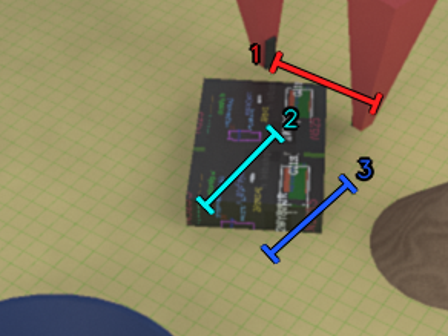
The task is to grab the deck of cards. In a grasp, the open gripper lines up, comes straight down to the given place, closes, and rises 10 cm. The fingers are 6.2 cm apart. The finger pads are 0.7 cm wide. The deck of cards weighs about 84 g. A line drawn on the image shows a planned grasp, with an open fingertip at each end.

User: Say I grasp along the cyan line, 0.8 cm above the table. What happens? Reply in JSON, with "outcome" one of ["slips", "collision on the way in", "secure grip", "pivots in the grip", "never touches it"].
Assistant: {"outcome": "collision on the way in"}
